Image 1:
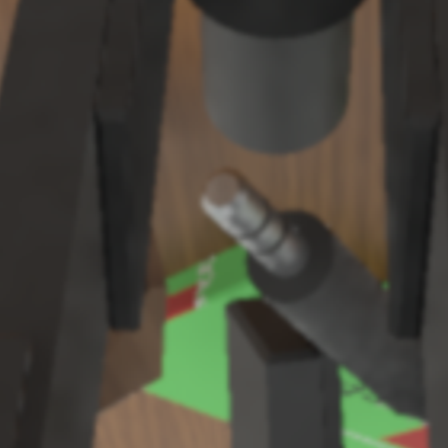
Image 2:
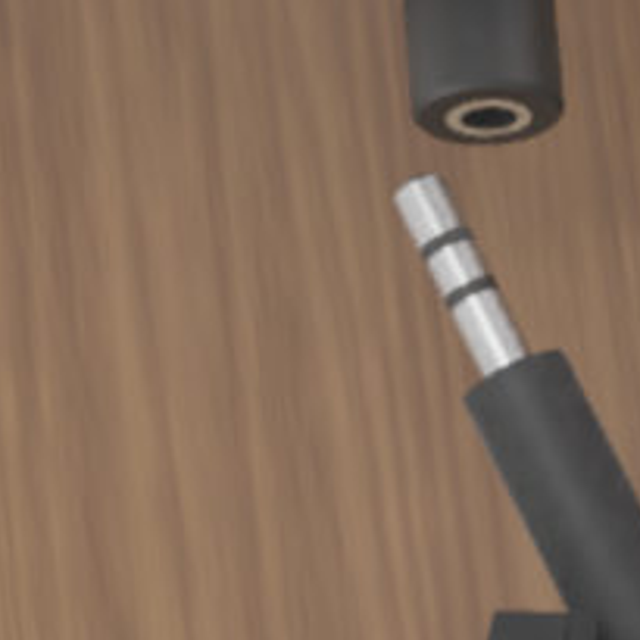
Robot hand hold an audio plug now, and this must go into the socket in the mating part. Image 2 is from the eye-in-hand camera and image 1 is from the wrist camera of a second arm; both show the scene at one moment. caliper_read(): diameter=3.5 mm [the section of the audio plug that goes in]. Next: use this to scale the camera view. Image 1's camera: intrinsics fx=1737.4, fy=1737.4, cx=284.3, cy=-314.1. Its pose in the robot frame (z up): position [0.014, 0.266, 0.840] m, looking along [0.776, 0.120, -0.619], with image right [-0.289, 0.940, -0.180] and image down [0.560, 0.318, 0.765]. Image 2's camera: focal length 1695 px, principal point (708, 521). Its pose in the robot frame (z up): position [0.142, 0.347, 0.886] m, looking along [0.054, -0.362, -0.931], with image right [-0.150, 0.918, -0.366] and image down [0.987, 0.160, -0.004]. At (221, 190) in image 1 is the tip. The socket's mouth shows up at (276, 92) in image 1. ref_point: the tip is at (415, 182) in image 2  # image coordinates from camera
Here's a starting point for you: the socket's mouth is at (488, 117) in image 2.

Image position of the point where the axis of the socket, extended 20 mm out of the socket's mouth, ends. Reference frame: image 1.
(275, 234)
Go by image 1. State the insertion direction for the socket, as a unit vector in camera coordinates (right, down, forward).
[0.01, -0.71, -0.70]
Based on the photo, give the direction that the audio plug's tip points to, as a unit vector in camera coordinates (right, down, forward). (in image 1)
[-0.34, -0.57, -0.75]
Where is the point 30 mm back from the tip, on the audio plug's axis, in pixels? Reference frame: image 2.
(627, 603)
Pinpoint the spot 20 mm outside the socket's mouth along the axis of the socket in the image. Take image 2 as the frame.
(512, 411)
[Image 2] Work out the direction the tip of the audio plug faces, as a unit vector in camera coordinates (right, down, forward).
[-0.45, -0.89, 0.09]
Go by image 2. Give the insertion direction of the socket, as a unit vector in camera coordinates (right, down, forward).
[-0.10, -0.98, 0.16]
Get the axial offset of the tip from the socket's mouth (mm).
5.4 mm
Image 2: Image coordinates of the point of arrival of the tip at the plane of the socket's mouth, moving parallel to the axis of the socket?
(409, 102)
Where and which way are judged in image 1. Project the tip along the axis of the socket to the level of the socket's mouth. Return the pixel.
(220, 149)
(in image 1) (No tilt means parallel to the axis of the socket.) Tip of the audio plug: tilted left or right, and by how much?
Left by 20°
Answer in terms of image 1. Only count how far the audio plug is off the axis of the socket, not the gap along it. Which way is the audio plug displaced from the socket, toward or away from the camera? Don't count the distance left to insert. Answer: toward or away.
toward
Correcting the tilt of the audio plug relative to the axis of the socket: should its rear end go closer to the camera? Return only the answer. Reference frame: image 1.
yes
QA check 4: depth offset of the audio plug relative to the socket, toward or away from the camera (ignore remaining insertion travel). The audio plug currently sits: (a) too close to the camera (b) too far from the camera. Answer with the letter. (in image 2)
a
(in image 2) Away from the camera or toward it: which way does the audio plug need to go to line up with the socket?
away
